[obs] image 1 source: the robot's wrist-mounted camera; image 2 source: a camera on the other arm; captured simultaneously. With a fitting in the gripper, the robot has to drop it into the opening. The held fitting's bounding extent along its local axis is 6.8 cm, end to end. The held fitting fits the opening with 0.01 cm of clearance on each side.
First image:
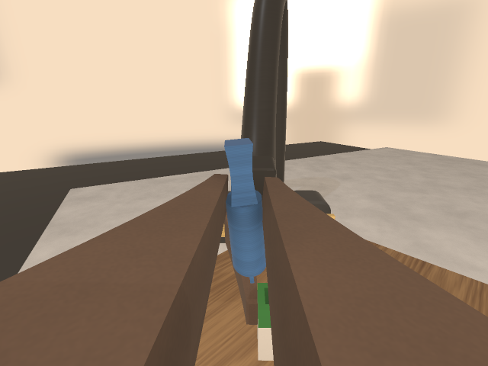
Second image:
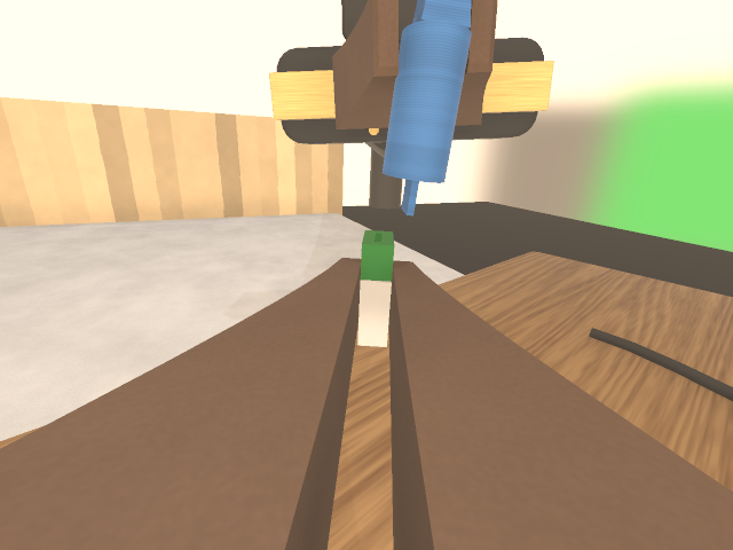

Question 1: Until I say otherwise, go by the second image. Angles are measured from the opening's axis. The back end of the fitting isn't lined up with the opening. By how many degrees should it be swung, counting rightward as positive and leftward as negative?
-4°

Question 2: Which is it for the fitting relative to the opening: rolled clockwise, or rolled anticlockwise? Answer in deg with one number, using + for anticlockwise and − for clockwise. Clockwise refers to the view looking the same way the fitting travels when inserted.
5

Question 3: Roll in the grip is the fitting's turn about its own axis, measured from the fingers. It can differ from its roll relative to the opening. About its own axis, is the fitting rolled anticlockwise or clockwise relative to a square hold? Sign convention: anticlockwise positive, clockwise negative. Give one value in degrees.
5

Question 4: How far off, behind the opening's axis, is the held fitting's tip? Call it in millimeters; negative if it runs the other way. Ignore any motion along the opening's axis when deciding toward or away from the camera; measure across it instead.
-3

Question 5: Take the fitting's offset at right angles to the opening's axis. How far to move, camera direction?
3 mm away from the camera.
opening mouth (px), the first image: [266, 295]
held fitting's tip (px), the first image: [251, 276]
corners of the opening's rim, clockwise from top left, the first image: [264, 287], [268, 287], [269, 304], [265, 304]
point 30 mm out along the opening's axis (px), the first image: [267, 243]
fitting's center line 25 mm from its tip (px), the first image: [246, 232]
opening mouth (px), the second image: [378, 237]
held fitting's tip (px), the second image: [407, 212]
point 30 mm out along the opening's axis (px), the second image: [384, 131]
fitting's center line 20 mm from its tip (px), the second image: [419, 137]
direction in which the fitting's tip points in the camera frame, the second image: [-0.12, 0.93, 0.34]
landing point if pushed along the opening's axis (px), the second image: [404, 241]
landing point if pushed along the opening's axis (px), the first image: [251, 290]
